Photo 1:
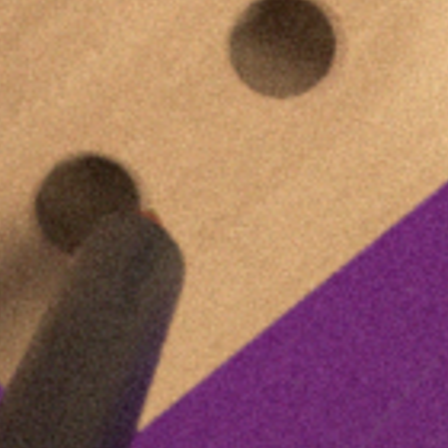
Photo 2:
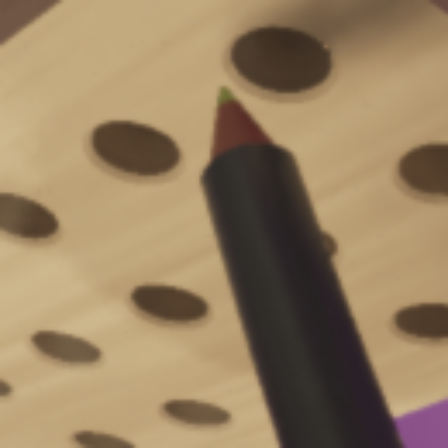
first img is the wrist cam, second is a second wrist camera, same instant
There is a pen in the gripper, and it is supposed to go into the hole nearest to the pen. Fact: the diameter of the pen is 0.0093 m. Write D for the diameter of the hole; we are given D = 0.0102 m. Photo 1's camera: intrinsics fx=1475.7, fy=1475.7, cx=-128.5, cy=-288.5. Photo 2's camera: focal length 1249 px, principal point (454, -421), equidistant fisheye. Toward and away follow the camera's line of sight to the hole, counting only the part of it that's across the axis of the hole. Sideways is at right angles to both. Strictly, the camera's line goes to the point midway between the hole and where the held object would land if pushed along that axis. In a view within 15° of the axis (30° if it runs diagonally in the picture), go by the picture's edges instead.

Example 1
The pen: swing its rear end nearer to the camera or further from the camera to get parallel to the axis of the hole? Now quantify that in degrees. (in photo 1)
Further, 8°

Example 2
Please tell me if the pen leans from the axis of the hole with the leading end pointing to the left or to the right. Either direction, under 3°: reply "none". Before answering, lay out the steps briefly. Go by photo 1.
Leading end at (152, 213)
30 mm back along its center line: (86, 374)
If it were straight, that would be at (230, 389)
The difference has a component of 129.1 px to the left
At about 13.57 px/mm, that's 129.1 / 13.57 = 9.5 mm
Its rear end leans asin(9.5 / 30) = 18° that way, so its leading end points to the right
=> Right

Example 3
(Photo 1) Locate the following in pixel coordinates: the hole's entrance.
(89, 210)

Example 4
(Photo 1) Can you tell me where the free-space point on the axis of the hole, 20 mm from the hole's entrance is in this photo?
(125, 314)

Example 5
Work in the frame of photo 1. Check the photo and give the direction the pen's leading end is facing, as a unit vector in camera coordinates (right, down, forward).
[0.34, -0.08, 0.94]

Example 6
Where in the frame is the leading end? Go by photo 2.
(223, 89)

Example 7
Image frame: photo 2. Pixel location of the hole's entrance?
(280, 66)

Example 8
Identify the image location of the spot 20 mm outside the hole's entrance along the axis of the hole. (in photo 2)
(258, 229)

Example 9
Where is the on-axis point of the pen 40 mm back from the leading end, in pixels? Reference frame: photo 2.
(338, 438)

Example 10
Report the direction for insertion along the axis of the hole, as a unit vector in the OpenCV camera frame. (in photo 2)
[0.00, -0.44, 0.90]

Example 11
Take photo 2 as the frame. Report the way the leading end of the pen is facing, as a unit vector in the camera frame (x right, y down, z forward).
[-0.34, -0.41, 0.85]

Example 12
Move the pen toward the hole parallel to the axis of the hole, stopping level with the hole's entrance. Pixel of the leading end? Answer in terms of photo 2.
(227, 70)

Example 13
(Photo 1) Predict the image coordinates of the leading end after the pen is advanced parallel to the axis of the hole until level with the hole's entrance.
(147, 201)

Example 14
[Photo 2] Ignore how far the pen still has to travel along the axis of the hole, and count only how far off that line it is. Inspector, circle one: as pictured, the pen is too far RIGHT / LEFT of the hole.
Left

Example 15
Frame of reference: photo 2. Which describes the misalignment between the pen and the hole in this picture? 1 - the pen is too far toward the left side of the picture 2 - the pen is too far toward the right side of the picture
1
